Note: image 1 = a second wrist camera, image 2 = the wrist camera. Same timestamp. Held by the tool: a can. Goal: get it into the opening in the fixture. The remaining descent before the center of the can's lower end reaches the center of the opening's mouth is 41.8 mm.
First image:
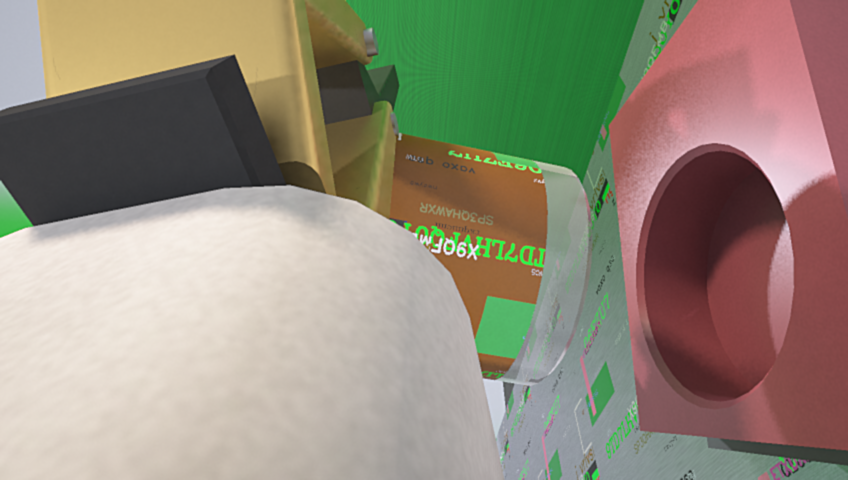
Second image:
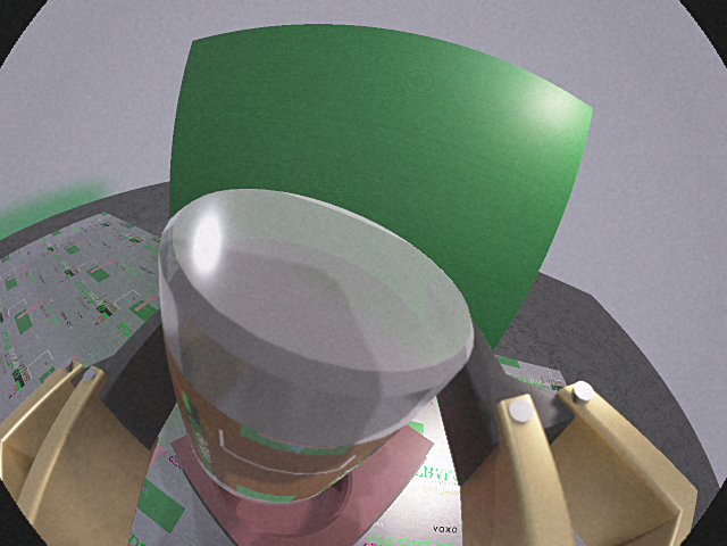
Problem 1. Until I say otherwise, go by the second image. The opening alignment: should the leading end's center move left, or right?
Right
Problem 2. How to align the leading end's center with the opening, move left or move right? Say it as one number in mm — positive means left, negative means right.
-4.7
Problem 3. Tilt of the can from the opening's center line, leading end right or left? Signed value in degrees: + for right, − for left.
-9
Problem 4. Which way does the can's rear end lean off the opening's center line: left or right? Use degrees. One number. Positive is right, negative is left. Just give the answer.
9
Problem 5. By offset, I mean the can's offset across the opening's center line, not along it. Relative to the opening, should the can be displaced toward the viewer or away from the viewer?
Toward the viewer
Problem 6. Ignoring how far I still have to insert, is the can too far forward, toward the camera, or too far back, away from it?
It's too far back.
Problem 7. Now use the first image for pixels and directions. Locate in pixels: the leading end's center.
(544, 275)
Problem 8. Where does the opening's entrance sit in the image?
(694, 273)
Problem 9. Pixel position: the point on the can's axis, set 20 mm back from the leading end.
(479, 263)
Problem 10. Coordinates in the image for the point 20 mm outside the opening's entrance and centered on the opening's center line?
(625, 270)
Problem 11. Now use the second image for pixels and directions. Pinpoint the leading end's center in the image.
(269, 429)
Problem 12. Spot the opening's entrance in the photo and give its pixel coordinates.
(281, 471)
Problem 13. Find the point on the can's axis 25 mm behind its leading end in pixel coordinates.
(278, 399)
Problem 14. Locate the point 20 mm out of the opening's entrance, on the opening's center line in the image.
(281, 459)
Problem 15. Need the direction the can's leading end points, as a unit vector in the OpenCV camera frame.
[-0.39, 0.82, 0.42]
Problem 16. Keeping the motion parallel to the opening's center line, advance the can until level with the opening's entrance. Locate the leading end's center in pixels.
(272, 462)
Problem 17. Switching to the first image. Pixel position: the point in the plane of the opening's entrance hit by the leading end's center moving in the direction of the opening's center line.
(681, 281)
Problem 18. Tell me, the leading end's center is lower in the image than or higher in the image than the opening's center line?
Lower
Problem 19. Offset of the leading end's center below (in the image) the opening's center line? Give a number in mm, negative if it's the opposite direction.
2.5
